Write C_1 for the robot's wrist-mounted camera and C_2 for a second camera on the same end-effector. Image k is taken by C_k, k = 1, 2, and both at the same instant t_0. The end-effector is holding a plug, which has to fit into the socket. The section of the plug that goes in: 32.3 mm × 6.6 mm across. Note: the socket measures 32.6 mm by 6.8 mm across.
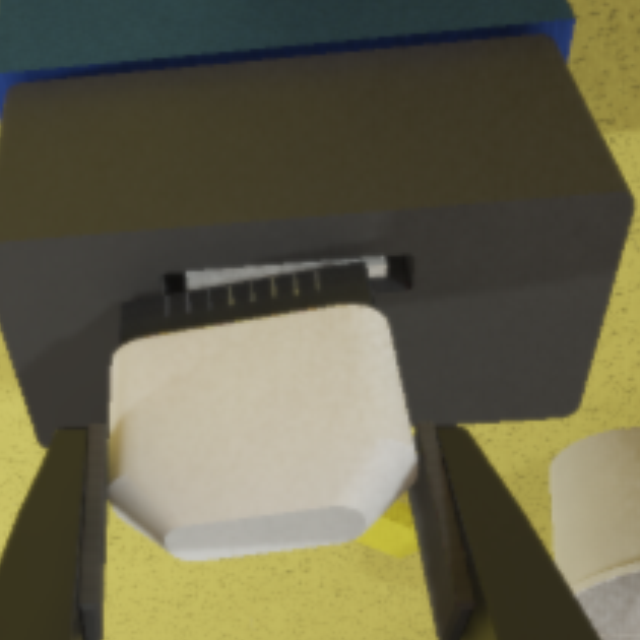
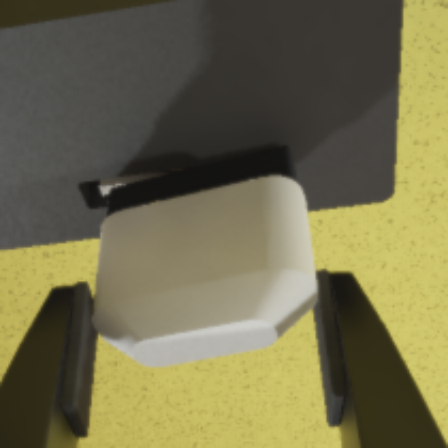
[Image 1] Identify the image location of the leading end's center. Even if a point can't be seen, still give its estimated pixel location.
[244, 297]

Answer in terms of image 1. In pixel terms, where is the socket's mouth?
[286, 282]

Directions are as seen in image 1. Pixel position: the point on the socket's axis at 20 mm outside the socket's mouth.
[302, 408]

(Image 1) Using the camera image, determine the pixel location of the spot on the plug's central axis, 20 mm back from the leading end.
[255, 423]

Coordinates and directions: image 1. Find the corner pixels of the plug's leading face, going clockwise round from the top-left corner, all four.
[118, 301], [366, 258], [371, 293], [132, 333]

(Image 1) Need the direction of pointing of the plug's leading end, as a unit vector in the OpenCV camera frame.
[0.00, -0.69, 0.73]

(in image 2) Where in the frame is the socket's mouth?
[171, 184]

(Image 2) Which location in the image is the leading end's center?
[201, 179]

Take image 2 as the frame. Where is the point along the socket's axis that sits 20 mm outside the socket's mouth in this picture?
[169, 272]

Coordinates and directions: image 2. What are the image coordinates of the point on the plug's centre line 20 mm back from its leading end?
[202, 268]

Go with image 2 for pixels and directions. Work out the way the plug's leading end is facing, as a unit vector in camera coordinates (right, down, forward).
[-0.02, -0.79, 0.62]

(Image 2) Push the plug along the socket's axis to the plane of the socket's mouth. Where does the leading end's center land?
[201, 175]

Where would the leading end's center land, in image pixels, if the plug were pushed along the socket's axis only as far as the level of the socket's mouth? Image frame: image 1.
[244, 292]

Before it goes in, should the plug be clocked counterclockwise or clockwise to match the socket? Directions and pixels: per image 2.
clockwise

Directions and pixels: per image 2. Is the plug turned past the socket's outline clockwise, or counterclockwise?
counterclockwise

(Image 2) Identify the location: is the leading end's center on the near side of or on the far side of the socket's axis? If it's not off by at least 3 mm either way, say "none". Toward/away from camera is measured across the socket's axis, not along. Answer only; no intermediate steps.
none

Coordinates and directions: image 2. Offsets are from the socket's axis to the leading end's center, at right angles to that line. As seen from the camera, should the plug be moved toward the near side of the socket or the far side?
far

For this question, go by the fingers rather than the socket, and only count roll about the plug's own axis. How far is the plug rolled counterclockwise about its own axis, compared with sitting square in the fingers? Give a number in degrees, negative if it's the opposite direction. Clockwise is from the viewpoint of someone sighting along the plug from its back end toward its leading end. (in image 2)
14

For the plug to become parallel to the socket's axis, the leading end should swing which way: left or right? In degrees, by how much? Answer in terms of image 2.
0°

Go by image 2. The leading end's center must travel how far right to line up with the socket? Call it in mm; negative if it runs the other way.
-5

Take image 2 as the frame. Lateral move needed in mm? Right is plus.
-5 mm
